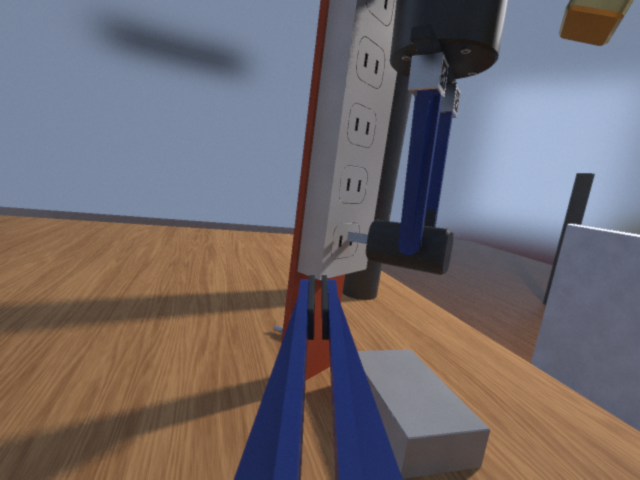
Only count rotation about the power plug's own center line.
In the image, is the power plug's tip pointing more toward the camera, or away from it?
away
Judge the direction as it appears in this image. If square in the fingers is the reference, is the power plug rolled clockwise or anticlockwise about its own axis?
clockwise
